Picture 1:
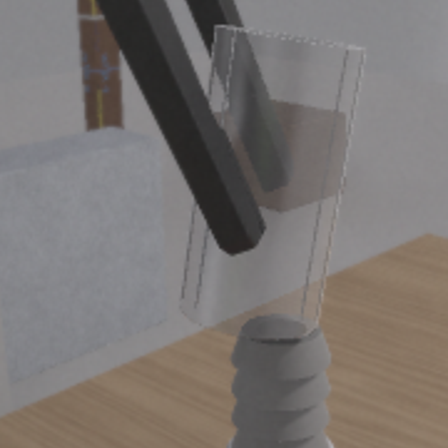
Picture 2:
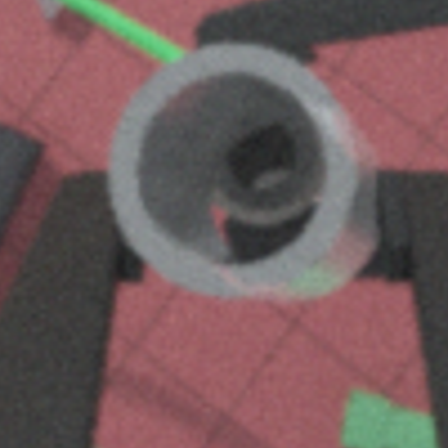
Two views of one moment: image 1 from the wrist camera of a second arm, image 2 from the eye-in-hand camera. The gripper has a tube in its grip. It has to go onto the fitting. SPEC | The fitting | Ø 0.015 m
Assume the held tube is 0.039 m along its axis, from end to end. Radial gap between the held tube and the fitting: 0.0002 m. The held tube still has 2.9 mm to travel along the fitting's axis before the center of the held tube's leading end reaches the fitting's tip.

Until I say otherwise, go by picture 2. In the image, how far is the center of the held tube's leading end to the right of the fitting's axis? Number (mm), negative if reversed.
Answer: 2.7
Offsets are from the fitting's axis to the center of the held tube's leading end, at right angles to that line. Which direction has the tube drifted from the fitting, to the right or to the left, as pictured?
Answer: It has drifted to the right.
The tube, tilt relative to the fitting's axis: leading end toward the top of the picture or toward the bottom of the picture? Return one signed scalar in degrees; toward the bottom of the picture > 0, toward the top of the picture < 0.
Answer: 8
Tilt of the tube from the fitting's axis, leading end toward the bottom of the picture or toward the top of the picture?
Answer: Down
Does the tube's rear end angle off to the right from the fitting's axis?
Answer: No
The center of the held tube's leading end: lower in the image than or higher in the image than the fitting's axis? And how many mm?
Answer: Lower, 4.4 mm
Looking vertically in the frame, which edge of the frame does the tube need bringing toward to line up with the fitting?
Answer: The top edge
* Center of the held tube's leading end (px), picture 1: [248, 315]
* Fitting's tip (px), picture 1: [281, 328]
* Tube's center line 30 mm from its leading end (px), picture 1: [280, 105]
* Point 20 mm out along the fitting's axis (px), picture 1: [282, 196]
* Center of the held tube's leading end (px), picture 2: [287, 199]
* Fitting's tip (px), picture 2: [260, 153]
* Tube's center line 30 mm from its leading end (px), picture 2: [246, 176]
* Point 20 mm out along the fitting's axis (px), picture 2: [254, 164]
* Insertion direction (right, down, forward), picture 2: [0.04, 0.14, 0.99]
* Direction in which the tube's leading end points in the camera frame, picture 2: [0.14, 0.27, 0.95]
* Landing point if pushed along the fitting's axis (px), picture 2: [287, 197]
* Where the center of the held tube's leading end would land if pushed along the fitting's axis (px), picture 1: [248, 334]
